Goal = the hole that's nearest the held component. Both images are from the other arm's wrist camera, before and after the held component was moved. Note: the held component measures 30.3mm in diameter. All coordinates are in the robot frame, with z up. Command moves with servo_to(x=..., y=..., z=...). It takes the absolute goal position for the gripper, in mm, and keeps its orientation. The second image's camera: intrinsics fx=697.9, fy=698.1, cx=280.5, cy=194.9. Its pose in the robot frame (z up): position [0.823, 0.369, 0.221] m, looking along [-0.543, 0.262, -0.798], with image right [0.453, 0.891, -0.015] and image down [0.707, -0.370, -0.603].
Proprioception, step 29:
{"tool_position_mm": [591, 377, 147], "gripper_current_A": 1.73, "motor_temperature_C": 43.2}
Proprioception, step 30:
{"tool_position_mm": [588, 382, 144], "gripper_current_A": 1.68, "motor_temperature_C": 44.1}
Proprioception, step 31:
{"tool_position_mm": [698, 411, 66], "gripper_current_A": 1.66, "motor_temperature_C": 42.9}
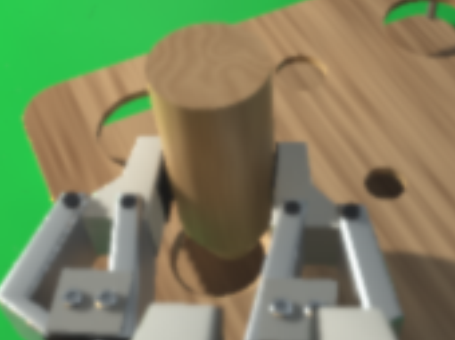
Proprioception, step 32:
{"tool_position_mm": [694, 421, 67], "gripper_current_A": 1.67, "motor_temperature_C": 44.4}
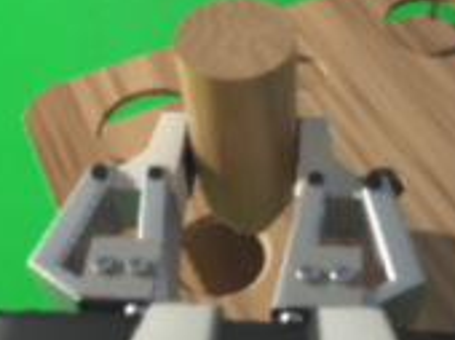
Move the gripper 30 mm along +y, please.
servo_to(x=694, y=451, z=67)
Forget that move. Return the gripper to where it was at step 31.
servo_to(x=698, y=411, z=66)
